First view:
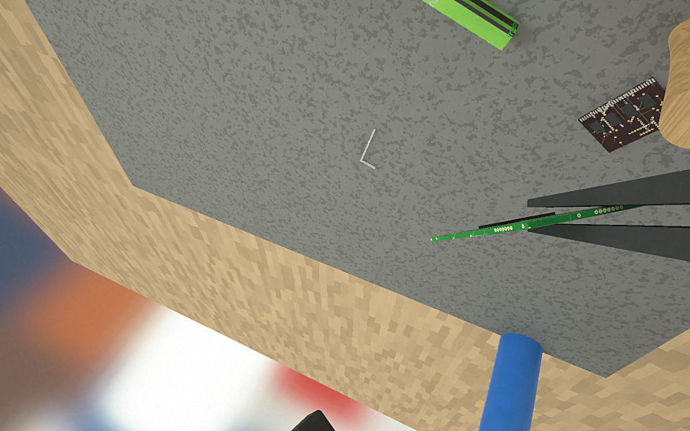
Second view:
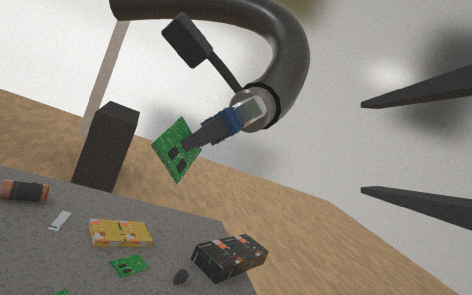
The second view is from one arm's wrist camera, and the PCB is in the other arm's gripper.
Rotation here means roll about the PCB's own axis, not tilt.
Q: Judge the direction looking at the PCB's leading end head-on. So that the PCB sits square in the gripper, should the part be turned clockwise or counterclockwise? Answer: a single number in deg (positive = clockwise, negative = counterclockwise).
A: -10

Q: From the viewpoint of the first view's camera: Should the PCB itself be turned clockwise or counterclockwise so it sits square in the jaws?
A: clockwise

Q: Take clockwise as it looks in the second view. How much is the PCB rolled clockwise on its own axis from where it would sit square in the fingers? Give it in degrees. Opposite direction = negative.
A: 10

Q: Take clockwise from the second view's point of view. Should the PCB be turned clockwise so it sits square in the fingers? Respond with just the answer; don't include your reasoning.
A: no
